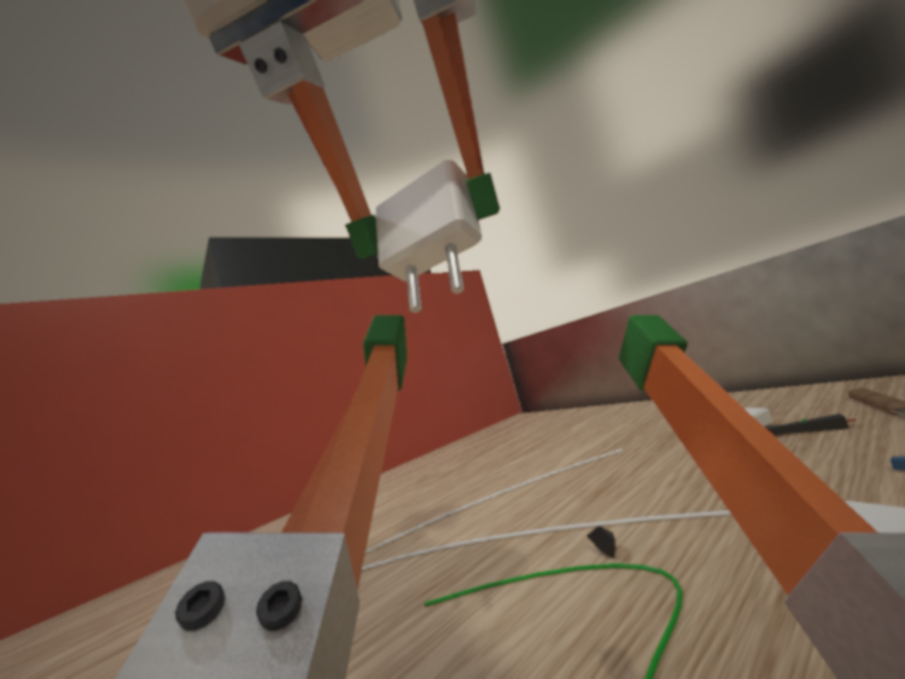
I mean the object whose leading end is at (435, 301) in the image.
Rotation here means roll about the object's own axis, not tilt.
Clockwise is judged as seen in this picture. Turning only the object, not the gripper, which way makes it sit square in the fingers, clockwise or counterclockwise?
clockwise
